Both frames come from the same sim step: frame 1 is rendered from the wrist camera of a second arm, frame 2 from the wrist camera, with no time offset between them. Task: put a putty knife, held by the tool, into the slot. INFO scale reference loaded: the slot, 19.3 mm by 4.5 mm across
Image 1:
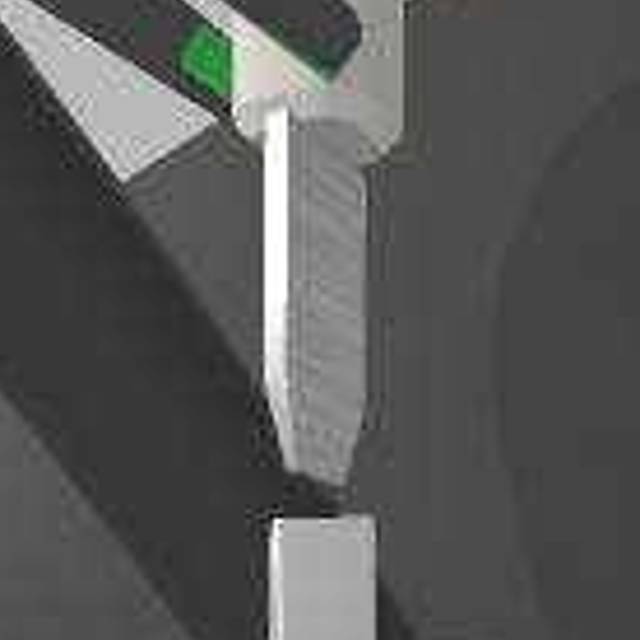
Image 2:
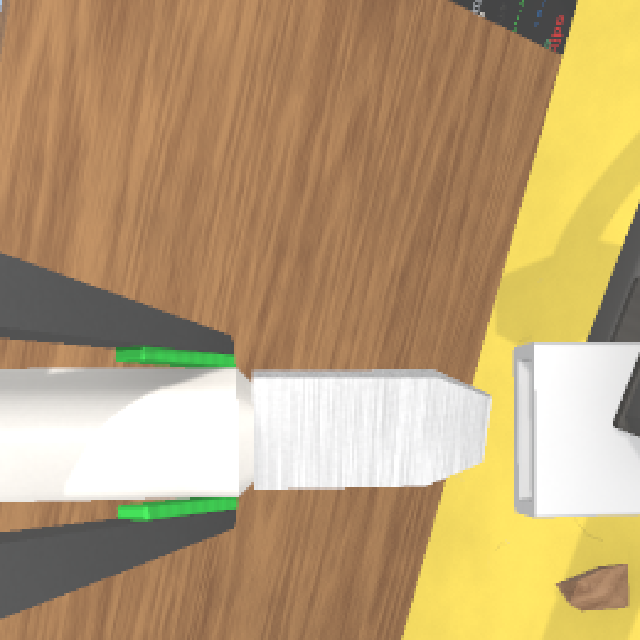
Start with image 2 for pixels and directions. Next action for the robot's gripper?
Twist the putty knife 30° anticlockwise, as seen from its back end. Then push it straight in.
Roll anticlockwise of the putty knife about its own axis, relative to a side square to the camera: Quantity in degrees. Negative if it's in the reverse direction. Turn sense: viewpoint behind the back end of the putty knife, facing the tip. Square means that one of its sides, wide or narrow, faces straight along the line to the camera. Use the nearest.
-30
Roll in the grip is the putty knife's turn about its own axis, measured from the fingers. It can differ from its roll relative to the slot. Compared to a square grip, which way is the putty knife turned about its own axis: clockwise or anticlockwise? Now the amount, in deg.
clockwise, 30°
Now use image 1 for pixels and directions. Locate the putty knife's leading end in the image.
[316, 478]
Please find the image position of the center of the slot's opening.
[316, 534]
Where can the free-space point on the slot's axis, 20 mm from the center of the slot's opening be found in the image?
[312, 327]
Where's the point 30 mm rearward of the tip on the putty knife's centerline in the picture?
[318, 167]
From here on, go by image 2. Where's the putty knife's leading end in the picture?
[486, 428]
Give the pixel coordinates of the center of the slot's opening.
[524, 430]
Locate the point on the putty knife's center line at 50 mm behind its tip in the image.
[114, 433]
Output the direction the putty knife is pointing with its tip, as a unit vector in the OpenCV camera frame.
[0.99, -0.01, 0.13]
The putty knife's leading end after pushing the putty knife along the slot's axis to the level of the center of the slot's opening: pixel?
[524, 428]
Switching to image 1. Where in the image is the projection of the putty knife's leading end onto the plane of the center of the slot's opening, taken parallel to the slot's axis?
[317, 534]
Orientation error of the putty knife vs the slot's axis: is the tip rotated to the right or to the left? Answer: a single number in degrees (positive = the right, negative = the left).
-1
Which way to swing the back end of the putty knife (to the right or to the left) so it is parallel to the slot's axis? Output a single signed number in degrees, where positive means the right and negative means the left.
-1
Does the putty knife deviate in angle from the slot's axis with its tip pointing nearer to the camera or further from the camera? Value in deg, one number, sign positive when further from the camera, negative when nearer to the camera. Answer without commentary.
0
